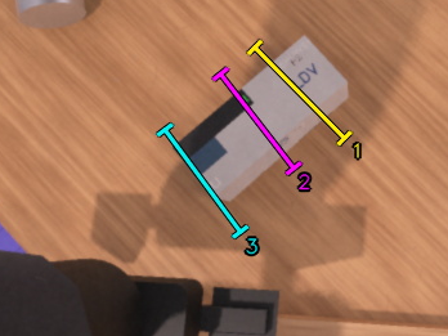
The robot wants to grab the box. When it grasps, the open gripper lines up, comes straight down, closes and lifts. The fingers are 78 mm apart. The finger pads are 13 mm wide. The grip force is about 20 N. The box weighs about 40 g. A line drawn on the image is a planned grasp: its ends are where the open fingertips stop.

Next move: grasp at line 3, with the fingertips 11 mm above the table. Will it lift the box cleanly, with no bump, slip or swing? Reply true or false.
true
